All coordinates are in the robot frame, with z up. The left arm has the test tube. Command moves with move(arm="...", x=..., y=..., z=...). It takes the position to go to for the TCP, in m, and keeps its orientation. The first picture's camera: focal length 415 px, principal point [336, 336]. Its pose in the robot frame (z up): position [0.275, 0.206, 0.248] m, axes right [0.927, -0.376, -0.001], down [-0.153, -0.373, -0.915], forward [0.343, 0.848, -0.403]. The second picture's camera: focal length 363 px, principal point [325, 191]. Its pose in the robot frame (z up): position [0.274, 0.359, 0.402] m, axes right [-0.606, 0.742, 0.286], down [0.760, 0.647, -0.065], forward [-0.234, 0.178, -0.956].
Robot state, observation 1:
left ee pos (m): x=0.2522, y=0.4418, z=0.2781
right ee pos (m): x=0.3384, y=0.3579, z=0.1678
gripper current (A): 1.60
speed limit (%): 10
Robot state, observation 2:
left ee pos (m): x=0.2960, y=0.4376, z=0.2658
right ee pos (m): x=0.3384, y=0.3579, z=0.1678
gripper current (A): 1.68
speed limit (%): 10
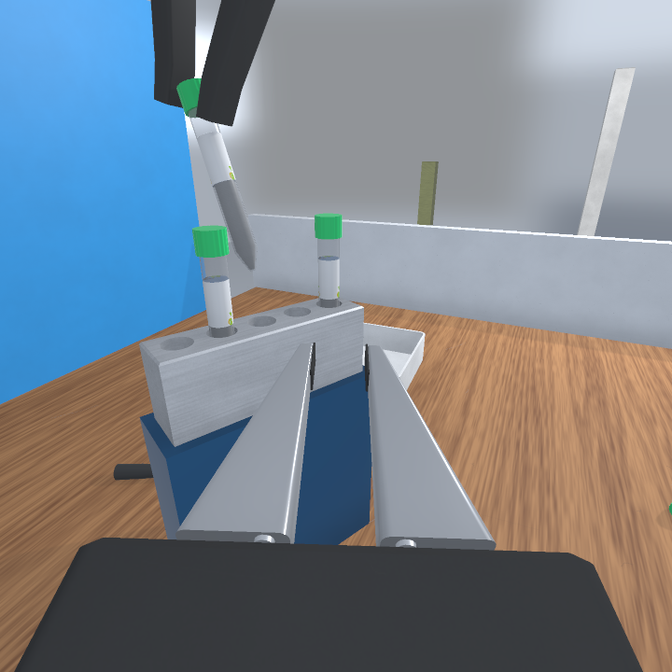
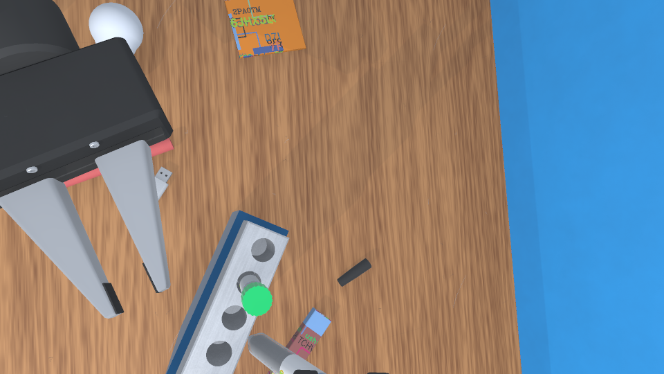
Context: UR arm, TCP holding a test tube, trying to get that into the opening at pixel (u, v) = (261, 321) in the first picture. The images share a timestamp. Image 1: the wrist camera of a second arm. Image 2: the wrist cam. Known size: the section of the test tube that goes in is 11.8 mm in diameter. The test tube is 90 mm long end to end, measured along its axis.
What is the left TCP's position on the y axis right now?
0.4376 m
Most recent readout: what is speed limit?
10%
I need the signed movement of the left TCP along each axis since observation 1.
x=0.0438, y=-0.0042, z=-0.0123
